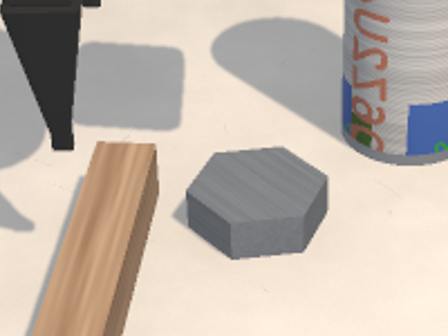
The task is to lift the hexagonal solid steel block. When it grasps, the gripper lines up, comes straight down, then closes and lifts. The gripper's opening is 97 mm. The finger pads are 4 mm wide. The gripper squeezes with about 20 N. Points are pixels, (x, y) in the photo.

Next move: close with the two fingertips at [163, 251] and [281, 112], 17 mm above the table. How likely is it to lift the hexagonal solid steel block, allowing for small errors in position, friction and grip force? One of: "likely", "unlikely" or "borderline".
borderline
